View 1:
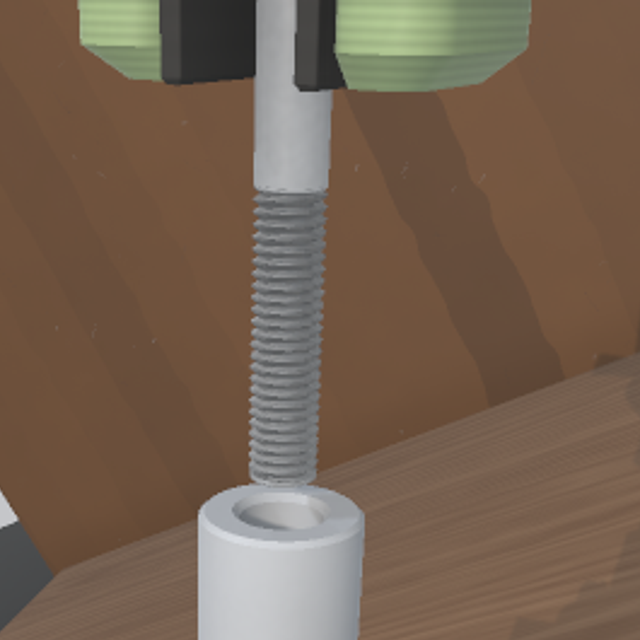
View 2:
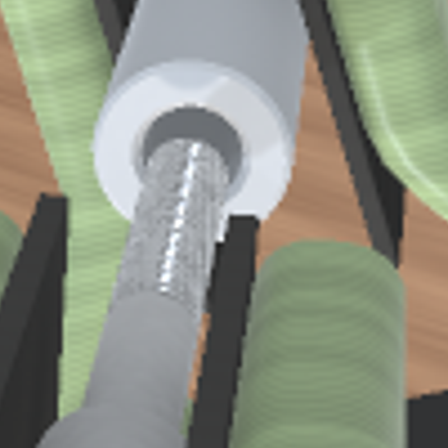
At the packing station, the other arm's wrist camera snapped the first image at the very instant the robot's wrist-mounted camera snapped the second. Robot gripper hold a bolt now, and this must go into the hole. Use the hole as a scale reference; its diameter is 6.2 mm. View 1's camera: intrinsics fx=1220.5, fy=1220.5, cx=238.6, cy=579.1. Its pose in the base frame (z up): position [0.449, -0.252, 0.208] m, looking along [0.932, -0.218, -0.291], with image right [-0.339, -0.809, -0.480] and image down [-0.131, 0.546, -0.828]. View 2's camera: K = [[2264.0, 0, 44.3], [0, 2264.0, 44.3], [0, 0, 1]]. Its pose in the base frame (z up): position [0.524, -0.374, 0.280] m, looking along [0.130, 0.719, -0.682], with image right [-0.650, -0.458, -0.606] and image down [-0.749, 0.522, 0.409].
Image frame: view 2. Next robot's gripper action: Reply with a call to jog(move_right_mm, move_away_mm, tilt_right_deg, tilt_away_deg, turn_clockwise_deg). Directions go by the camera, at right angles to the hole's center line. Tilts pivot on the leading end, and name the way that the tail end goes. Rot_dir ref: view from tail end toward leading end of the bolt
jog(0.0, 0.0, 0, 0, 0)
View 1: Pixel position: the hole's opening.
(281, 510)
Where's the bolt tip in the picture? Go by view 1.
(282, 476)
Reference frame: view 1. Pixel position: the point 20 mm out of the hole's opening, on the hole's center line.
(289, 229)
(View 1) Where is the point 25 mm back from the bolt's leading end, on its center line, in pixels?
(293, 105)
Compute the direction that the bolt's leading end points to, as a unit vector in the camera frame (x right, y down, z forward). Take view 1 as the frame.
[-0.01, 0.90, 0.43]
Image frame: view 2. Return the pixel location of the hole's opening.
(191, 156)
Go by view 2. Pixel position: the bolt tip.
(187, 174)
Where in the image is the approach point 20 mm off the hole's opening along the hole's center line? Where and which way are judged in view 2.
(155, 310)
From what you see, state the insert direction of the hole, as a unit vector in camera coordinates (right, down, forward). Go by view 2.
[0.15, -0.36, 0.92]
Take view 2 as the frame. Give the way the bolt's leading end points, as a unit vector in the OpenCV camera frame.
[0.15, -0.36, 0.92]
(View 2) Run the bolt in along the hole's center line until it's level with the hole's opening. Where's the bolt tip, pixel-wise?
(191, 156)
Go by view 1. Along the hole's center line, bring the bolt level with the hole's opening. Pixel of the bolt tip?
(281, 510)
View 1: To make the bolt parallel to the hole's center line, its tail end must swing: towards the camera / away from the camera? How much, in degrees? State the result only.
0°
